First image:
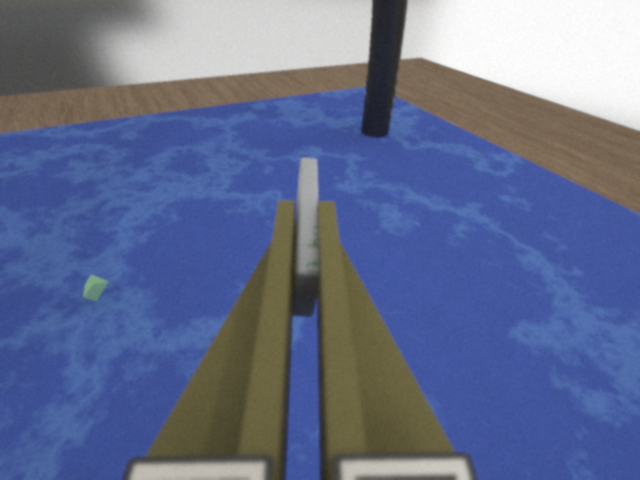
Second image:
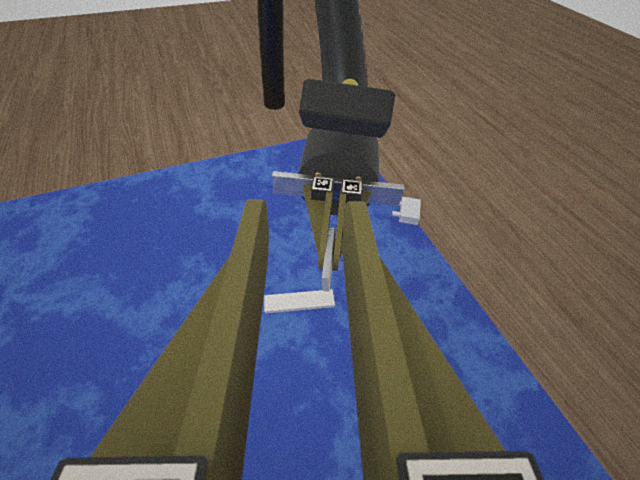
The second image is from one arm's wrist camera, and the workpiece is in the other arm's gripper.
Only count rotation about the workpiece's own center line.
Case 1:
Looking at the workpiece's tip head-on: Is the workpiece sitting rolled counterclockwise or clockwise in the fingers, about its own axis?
Counterclockwise
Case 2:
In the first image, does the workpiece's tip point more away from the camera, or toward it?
Away
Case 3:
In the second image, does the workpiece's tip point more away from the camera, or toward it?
Toward
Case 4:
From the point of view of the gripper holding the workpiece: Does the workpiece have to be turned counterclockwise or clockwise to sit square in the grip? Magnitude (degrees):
4.5 deg counterclockwise
